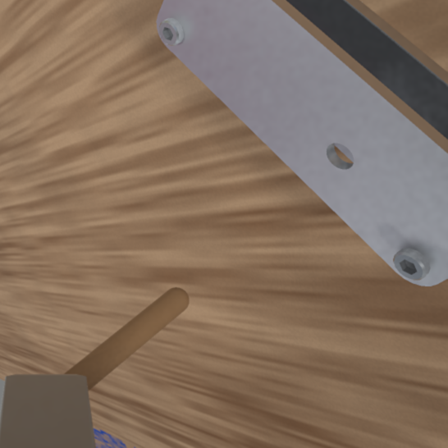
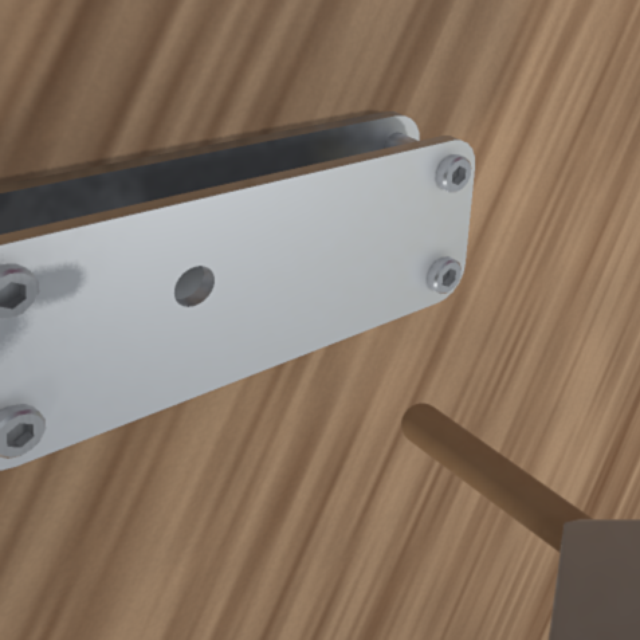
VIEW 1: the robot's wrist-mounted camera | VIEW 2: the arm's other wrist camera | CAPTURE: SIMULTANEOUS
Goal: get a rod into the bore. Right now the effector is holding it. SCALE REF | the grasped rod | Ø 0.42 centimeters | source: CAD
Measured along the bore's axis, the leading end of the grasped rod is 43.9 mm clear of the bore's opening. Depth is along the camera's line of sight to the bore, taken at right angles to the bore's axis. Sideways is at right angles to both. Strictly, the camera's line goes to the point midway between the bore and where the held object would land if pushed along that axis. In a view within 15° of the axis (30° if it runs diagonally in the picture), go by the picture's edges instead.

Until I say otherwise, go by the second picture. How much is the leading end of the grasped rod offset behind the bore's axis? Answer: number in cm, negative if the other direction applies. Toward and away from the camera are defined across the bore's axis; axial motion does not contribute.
-0.39
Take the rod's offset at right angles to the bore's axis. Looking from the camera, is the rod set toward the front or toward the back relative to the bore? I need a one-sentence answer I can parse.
It is set toward the front.
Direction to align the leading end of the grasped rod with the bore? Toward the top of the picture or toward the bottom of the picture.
down
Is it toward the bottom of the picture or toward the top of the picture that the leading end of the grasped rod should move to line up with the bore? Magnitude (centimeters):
down, 0.14 cm
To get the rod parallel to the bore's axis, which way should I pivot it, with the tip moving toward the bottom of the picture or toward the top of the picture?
down
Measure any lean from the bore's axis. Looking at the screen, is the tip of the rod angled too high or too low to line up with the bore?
Too high
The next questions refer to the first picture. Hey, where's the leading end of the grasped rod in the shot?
x=184, y=293
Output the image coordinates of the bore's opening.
x=339, y=156
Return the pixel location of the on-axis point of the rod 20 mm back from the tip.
x=99, y=363
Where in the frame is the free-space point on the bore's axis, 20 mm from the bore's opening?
x=275, y=206
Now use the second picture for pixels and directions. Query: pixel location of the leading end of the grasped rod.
x=408, y=414
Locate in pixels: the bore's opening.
x=194, y=286
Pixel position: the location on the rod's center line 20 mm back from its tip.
x=543, y=512
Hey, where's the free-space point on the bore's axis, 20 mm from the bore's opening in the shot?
x=286, y=348
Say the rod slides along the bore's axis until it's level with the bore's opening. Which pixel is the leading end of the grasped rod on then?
x=182, y=264
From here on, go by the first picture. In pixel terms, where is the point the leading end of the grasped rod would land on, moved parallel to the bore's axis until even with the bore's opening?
x=336, y=172
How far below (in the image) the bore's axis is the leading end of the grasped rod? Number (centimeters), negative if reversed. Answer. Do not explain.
0.21
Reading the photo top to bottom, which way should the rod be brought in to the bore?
Toward the top
